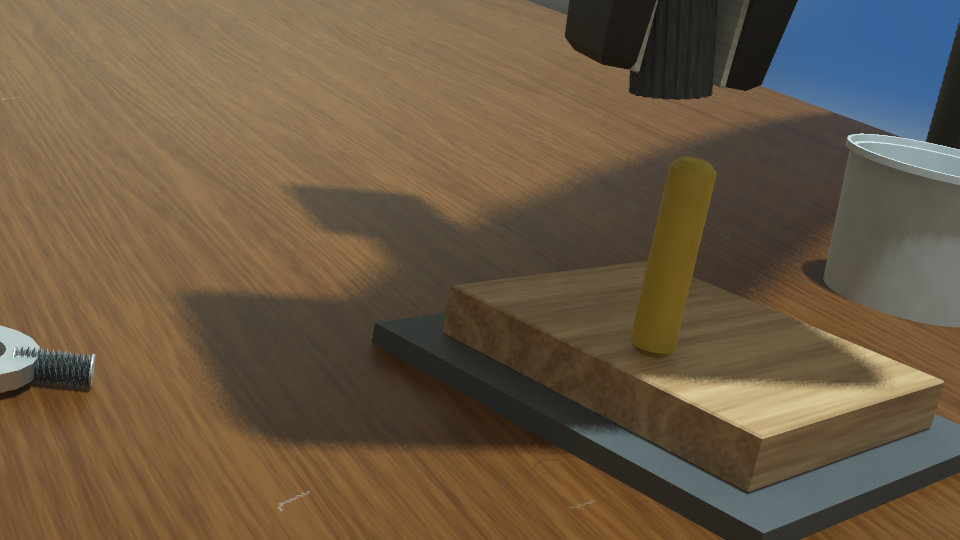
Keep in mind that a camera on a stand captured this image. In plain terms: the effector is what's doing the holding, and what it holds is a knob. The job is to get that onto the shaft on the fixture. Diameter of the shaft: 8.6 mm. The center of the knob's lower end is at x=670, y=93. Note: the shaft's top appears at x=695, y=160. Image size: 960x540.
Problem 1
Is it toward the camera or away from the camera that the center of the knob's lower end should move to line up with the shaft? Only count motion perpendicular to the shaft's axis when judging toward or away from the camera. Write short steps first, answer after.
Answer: Leading end at x=670, y=93, shaft at x=695, y=160
Gap along the axis ≈ 11.4 mm
Pushed straight on, it lands at x=656, y=155
Its miss has a component of 3.0 px toward the camera
Scale that way ≈ 1.0 px/mm
Offset = 3.0 / 1.0 = 3.0 mm
Answer: away
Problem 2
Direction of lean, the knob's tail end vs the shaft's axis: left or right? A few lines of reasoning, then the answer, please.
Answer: Leading end at x=670, y=93
10 mm back along its center line: x=673, y=36
If it were straight, that would be at x=683, y=37
The difference has a component of 9.7 px left
At about 5.74 px/mm, that's 9.7 / 5.74 = 1.7 mm
Its tail end leans asin(1.7 / 10) = 10° that way, so its leading end points right
Answer: left
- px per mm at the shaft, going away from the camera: 1.0
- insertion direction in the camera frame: [-0.18, 0.94, 0.28]
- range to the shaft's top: 25.3 cm
